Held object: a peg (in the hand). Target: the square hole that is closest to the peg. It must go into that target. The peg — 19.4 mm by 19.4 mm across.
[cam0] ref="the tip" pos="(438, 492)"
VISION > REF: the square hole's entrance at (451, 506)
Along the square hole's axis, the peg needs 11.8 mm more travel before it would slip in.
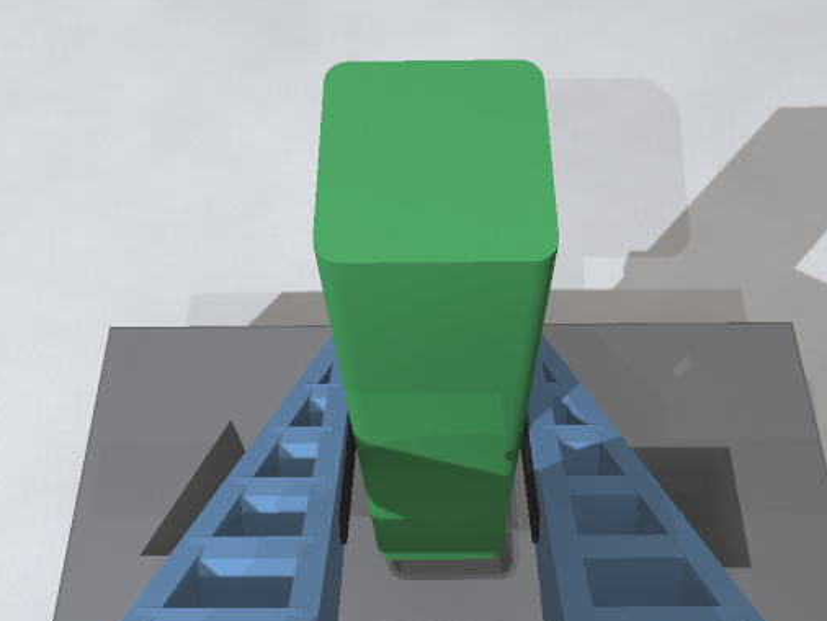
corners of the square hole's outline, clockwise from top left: (393, 445), (507, 444), (514, 572), (391, 573)
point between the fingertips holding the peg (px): (437, 346)
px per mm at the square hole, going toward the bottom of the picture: 6.3
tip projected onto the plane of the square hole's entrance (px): (439, 511)
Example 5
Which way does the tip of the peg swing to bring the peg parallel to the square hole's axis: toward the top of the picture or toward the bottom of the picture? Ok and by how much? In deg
0°
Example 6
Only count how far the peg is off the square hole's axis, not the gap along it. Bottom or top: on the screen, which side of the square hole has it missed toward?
bottom
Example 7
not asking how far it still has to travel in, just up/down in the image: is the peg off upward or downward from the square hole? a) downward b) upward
a
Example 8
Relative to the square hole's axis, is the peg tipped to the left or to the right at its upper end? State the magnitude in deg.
0°
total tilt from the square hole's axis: 0°
